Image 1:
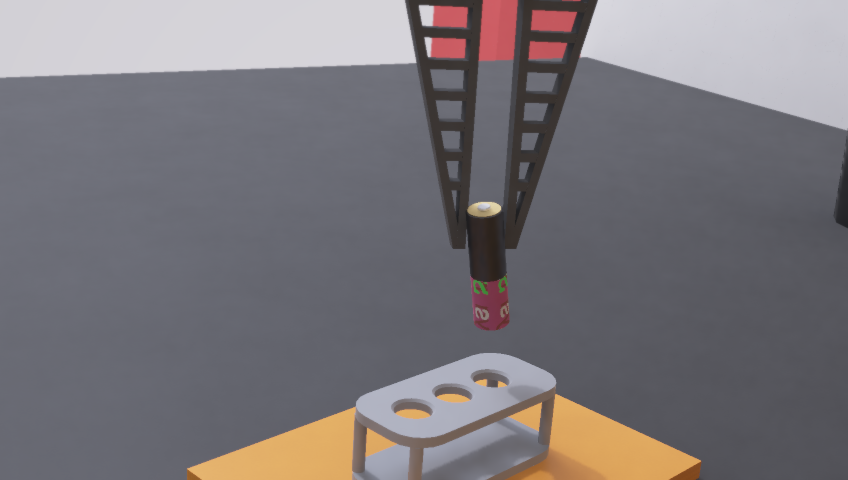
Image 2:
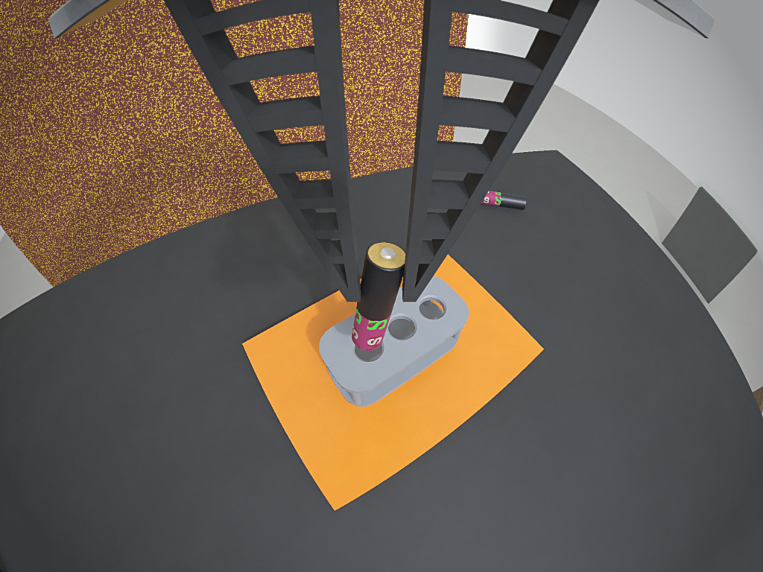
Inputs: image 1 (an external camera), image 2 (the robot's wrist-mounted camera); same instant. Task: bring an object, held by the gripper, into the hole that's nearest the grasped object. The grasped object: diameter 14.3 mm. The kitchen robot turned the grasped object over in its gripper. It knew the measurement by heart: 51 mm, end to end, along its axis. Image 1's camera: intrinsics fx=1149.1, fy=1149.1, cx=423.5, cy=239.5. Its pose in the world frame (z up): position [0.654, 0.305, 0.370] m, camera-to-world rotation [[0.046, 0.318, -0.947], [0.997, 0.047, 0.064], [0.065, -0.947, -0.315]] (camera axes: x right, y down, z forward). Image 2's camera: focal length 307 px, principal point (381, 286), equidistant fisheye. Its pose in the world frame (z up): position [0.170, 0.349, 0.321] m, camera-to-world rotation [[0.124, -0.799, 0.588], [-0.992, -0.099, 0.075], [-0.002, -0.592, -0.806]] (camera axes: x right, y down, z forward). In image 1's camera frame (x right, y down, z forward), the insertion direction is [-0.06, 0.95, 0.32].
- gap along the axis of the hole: 22.1 mm
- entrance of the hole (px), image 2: (368, 347)
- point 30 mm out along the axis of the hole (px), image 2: (365, 318)
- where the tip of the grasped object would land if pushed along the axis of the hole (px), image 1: (487, 372)
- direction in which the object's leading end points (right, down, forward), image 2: [-0.17, 0.68, 0.72]
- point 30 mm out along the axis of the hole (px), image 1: (497, 308)
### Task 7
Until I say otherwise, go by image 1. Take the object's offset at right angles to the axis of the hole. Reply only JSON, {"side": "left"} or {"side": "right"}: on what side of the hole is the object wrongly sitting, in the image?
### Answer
{"side": "left"}
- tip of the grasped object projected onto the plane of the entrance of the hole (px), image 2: (368, 356)
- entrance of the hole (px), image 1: (491, 378)
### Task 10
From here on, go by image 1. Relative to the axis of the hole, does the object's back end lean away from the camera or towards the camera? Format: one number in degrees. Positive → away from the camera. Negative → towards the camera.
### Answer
-9
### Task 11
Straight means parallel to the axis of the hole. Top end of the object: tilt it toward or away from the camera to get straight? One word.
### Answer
away
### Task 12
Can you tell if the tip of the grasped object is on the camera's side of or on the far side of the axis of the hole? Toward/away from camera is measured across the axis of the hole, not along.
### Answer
far side
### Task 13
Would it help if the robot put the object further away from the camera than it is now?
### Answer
No
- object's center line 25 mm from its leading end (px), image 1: (488, 266)
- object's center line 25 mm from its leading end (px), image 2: (375, 302)
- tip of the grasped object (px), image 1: (491, 321)
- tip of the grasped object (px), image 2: (367, 337)
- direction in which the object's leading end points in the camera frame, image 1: [0.08, 0.89, 0.45]
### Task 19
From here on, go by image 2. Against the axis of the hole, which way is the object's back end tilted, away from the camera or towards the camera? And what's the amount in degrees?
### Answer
6° away
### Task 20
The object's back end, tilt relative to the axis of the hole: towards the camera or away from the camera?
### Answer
away
